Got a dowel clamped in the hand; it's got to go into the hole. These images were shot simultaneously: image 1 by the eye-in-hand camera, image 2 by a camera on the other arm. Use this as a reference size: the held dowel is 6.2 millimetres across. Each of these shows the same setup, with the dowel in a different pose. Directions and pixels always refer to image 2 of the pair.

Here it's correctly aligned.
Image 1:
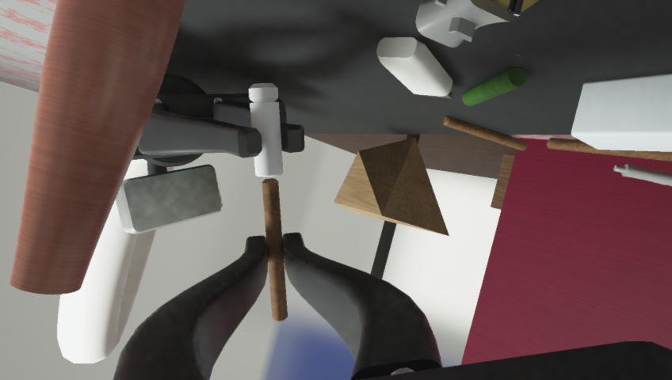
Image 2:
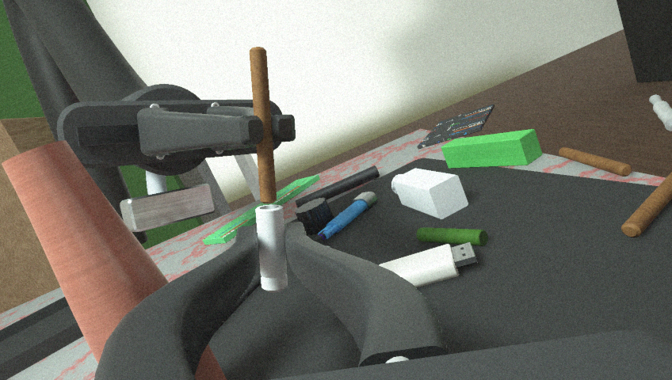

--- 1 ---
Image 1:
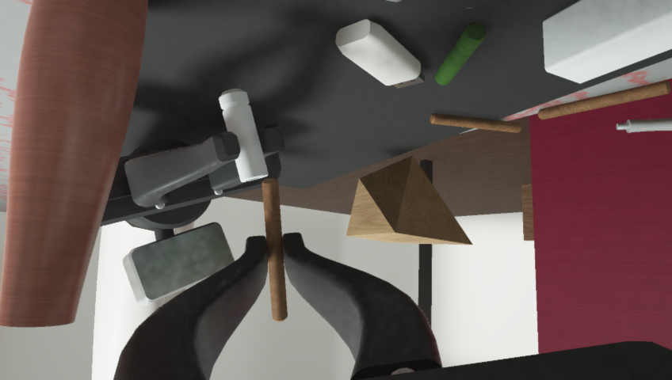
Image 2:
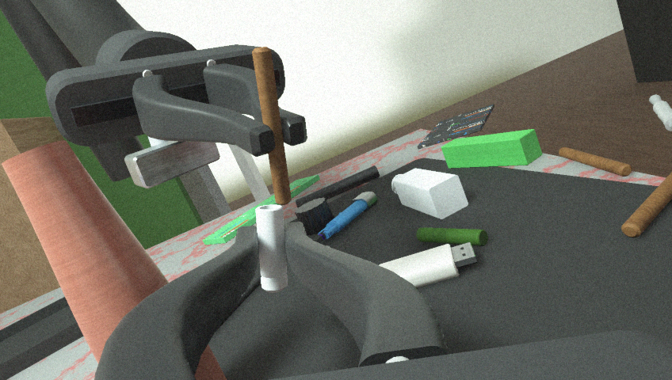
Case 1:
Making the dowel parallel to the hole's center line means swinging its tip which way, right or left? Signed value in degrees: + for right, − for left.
-4

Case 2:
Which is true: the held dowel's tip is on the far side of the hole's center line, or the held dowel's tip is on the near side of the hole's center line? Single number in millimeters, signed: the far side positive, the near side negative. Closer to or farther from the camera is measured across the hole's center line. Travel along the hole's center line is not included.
0.1

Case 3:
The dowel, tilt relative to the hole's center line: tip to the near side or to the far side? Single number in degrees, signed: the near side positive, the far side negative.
-16

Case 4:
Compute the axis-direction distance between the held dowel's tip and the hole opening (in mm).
1.4 mm

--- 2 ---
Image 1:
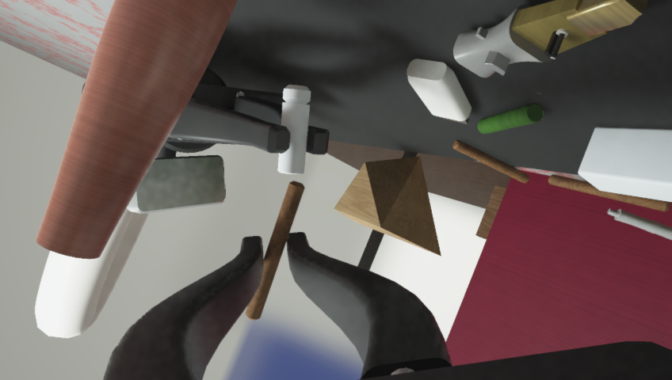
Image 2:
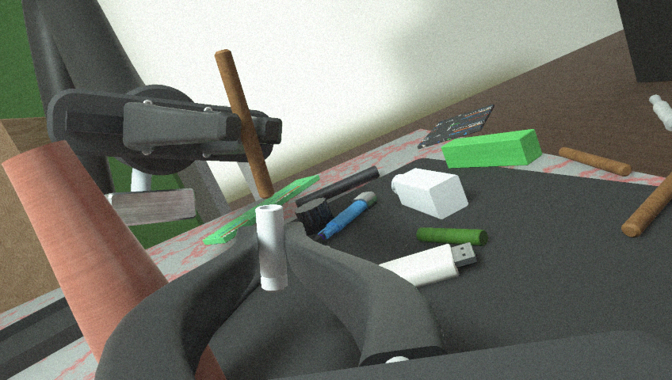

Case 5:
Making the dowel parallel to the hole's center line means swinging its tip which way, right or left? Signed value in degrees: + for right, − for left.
-13

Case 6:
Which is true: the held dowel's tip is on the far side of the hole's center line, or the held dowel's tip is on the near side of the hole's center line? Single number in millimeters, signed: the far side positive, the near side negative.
6.4

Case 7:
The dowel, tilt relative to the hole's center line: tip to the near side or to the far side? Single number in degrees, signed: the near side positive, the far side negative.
-6

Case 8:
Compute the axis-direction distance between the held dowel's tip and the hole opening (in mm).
3.0 mm

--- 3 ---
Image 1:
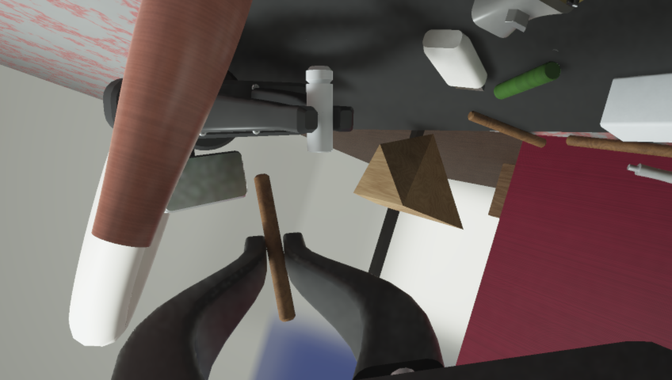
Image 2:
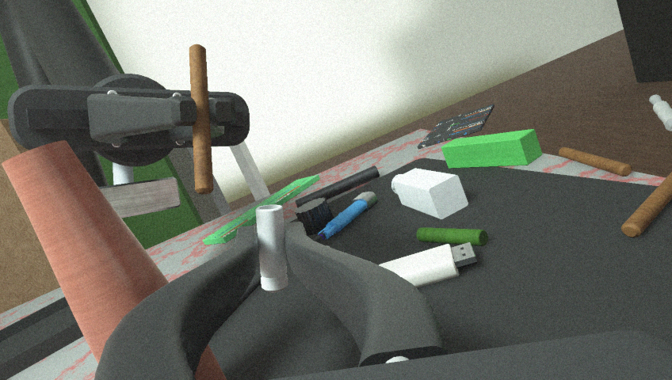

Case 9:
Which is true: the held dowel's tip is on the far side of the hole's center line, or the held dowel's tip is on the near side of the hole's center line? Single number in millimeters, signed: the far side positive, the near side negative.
-8.1

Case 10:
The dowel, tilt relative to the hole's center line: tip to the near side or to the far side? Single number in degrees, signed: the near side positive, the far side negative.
23

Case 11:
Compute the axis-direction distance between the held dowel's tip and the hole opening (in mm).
9.0 mm
